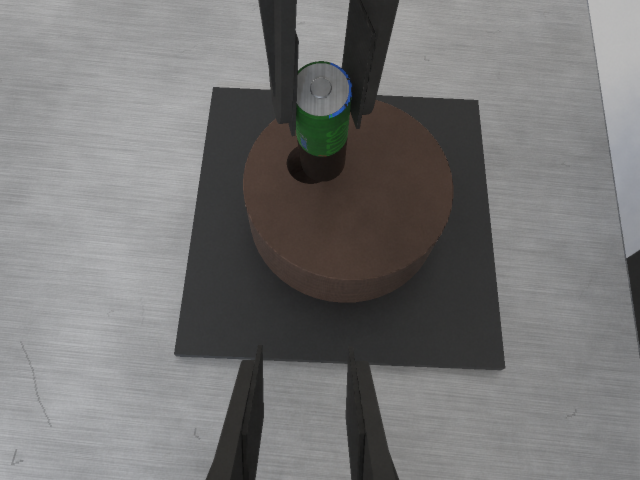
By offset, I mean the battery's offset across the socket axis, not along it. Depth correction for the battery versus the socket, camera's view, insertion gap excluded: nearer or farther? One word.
farther
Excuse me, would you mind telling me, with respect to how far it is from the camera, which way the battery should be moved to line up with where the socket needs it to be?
Farther from the camera
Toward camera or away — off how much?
3.1 mm toward the camera.
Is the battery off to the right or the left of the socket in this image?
The right
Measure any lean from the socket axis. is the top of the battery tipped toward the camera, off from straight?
yes
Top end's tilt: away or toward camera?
toward
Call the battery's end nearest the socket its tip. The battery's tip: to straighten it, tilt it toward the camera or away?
Toward, by 14°.
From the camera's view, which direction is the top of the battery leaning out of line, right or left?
Left
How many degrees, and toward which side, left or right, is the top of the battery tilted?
2 degrees, left
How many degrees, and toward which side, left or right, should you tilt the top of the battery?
2 degrees, right
